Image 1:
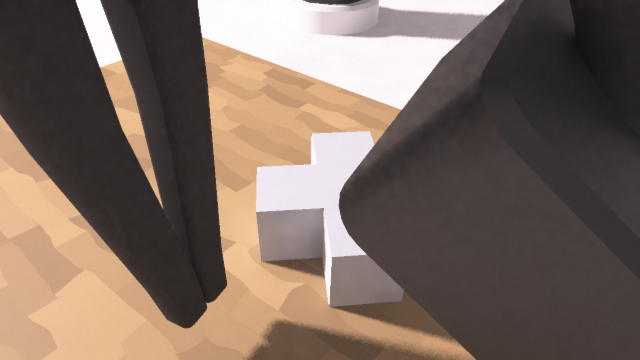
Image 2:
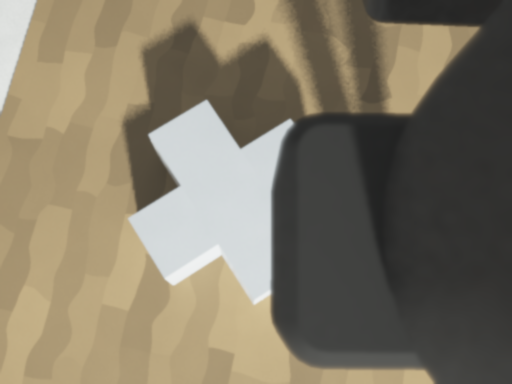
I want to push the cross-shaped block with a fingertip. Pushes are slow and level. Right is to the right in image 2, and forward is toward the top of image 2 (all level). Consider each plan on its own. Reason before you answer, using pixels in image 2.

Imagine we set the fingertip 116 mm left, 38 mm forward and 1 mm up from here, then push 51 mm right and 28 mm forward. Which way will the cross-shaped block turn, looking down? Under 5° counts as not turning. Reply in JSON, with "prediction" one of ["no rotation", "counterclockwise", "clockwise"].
Center of mass: [230, 203]
Path: [95, 170] to [226, 103]
Looking along the push, its line passes 37 mm left of the center of mass.
Pushing on the left turns it clockwise.
Answer: {"prediction": "clockwise"}

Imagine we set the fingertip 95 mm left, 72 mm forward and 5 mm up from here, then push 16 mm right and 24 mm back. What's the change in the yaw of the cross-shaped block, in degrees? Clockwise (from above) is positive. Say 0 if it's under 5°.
Center of mass: [230, 203]
Path: [150, 86] to [188, 144]
Looking along the push, its line passes 2 mm right of the center of mass.
That leaves almost no lever to turn it.
Answer: 0
